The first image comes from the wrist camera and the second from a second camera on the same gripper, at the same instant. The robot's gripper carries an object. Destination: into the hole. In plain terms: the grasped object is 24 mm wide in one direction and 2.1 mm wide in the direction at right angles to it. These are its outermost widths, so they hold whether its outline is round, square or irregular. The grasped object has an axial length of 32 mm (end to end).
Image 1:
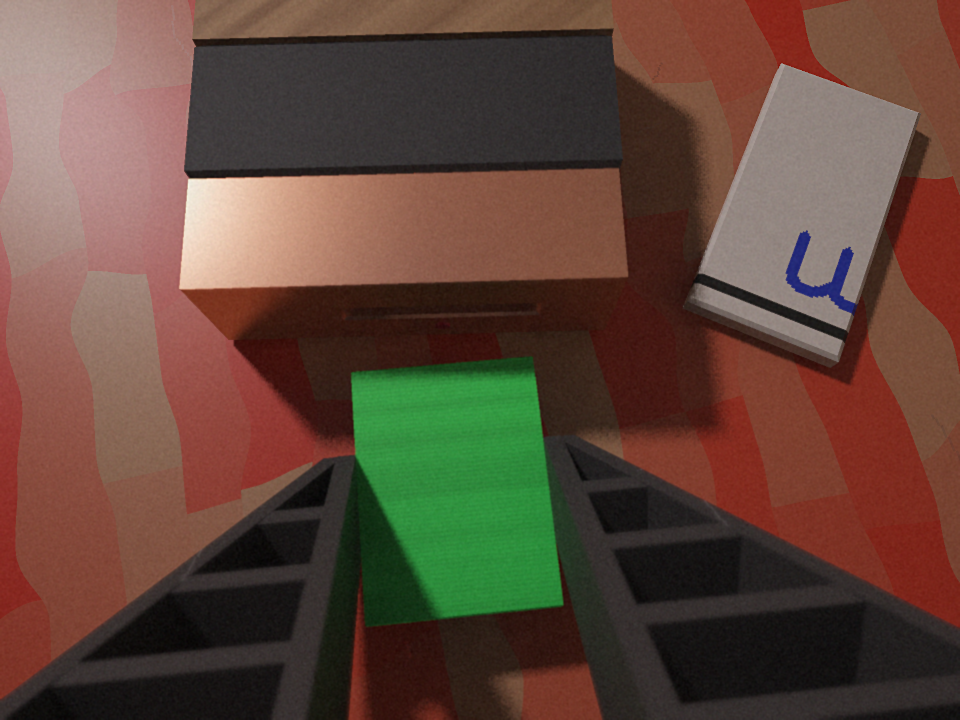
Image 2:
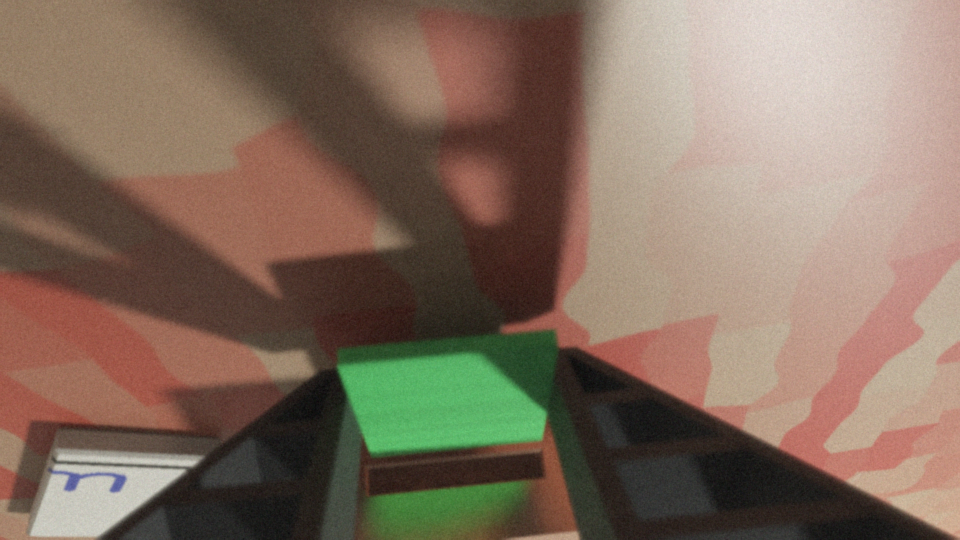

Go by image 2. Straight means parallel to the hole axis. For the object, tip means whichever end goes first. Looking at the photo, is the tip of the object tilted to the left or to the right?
To the right.

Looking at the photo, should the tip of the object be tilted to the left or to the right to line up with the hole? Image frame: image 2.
To the left.

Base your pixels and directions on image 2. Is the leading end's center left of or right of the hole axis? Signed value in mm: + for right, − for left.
-0.5

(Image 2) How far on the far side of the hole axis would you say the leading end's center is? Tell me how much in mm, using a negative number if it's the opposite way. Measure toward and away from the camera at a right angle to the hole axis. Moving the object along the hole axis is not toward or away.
2.1

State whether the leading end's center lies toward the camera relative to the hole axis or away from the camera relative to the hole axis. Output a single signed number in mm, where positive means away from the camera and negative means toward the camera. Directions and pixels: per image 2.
2.1

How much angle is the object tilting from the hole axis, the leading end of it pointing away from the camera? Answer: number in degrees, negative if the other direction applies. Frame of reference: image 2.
1.3

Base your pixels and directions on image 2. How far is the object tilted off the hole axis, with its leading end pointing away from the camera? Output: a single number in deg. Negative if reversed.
1.3

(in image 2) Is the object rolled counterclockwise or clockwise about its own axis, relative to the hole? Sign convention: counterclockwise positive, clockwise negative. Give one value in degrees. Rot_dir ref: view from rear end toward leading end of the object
-1.3
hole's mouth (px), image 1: [441, 311]
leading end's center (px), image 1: [442, 365]
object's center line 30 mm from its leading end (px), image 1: [463, 599]
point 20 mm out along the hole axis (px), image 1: [443, 461]
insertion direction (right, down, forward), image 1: [-0.03, -0.96, 0.29]
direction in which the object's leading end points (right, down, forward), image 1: [-0.10, -0.95, 0.29]
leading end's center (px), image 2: [456, 442]
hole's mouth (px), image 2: [456, 472]
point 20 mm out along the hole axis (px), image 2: [462, 423]
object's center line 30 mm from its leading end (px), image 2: [448, 354]
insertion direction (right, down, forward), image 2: [-0.06, 0.52, 0.85]
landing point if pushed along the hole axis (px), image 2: [454, 458]
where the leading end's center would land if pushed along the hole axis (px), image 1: [441, 317]
